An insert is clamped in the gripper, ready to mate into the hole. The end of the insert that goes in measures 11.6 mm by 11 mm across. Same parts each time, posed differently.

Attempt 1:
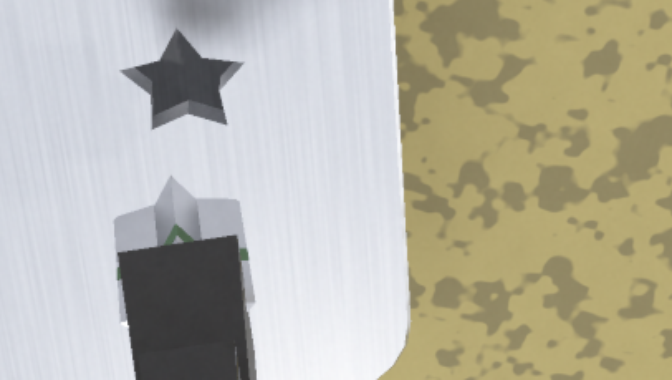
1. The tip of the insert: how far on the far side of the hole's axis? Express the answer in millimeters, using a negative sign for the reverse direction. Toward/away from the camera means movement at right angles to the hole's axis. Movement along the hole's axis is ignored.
2.7

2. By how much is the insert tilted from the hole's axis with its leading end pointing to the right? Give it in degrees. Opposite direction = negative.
-7

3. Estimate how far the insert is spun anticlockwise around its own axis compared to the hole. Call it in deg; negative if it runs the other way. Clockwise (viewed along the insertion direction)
1

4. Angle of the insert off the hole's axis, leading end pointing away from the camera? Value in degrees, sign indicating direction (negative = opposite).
-4

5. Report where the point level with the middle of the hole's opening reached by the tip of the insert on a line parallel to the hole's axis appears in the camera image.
(187, 106)

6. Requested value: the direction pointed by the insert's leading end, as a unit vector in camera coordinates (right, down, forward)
[-0.07, -0.54, 0.84]

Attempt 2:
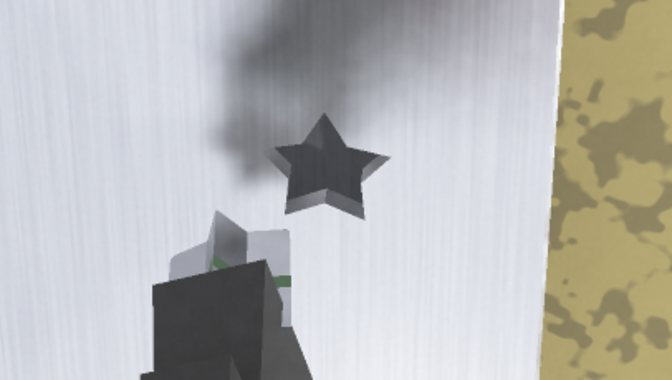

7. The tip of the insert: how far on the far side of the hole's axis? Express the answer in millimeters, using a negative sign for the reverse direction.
5.1

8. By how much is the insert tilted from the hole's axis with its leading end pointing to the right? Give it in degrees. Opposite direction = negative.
-7

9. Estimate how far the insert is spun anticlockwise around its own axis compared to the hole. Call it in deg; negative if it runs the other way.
16

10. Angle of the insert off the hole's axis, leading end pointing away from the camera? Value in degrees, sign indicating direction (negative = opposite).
-2

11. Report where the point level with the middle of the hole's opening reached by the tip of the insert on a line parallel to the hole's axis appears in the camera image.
(248, 200)

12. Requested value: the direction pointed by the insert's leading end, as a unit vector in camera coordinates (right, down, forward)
[0.06, -0.47, 0.88]

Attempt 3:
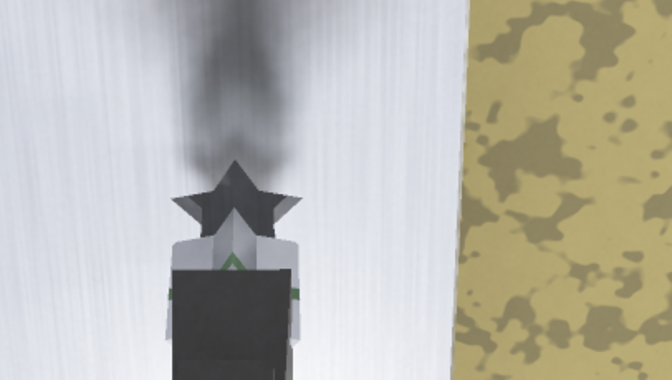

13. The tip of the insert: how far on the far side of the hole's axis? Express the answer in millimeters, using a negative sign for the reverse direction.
0.0

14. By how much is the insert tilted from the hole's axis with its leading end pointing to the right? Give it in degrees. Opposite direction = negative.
0

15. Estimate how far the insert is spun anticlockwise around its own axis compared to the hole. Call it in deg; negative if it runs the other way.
0

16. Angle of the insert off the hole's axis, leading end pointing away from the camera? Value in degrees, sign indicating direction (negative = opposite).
0

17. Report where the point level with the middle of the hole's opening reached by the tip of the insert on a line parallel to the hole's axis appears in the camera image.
(237, 215)

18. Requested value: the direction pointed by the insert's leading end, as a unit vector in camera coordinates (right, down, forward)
[0.06, -0.47, 0.88]

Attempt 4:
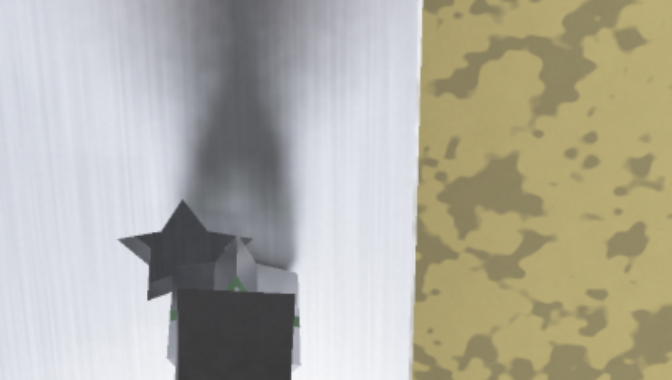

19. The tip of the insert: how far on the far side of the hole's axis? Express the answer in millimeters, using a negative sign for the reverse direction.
2.7

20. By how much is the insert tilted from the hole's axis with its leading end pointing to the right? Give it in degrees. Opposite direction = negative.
0

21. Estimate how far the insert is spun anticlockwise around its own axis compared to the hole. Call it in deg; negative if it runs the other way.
-4

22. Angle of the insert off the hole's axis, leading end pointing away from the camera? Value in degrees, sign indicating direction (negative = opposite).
3

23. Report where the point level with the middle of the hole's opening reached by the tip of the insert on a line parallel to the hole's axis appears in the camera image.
(235, 281)

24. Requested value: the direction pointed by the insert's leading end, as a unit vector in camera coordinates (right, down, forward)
[0.05, -0.42, 0.90]

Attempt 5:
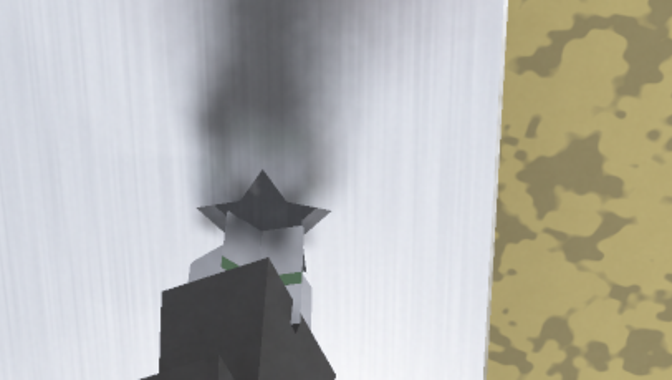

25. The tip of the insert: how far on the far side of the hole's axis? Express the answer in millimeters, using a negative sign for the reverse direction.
1.6

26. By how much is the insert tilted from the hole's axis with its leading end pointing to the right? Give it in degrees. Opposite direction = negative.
0

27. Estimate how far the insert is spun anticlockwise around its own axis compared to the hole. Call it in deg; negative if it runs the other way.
24

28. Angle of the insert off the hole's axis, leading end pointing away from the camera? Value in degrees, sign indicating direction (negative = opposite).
0

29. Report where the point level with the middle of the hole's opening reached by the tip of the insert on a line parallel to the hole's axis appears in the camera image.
(256, 239)

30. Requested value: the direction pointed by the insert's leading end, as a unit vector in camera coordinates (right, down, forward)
[0.10, -0.48, 0.87]

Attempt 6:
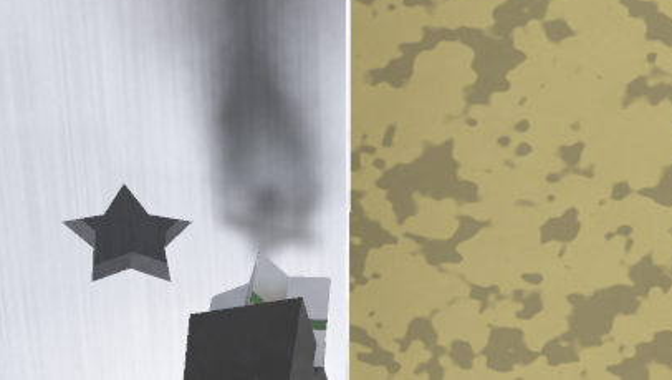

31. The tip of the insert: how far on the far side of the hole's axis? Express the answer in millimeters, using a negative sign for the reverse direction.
1.6

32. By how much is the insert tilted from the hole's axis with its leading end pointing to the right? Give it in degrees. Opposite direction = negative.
5

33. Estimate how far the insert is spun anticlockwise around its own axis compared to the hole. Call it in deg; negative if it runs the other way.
14

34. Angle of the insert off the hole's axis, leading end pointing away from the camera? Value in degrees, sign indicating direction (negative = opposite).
5

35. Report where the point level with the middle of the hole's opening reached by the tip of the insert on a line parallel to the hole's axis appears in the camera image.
(276, 262)

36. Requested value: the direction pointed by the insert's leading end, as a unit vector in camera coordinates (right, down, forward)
[0.15, -0.39, 0.91]

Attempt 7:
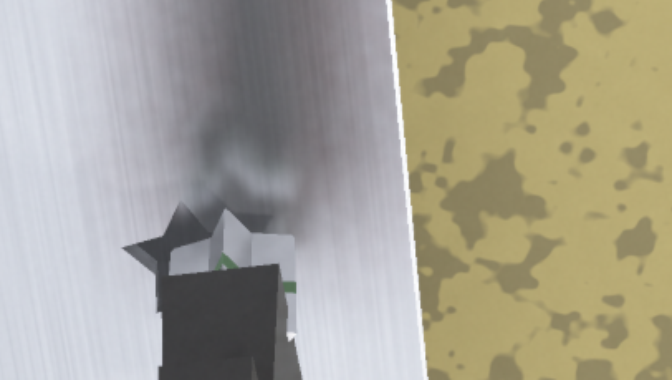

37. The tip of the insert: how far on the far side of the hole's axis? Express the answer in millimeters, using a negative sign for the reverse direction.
-2.8

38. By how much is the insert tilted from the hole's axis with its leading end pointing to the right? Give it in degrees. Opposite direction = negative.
-2

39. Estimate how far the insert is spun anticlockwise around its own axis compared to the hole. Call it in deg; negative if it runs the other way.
3

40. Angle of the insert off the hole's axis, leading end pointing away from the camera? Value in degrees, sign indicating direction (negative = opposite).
-9

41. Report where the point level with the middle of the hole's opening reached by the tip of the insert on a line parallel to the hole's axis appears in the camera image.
(237, 240)

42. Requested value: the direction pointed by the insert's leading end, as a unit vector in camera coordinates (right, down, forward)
[0.06, -0.47, 0.88]

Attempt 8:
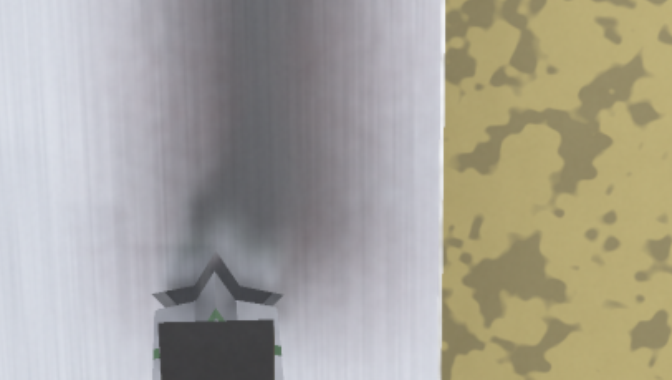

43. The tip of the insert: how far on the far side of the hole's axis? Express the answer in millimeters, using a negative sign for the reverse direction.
0.0

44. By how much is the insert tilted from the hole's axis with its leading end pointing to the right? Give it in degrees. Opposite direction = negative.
-4

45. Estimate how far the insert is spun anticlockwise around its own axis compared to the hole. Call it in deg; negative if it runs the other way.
0

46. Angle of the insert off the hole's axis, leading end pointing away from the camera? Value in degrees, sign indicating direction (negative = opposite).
-4

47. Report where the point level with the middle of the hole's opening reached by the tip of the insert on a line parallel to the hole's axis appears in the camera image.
(217, 314)

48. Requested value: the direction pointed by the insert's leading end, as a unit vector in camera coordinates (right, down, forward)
[0.01, -0.34, 0.94]
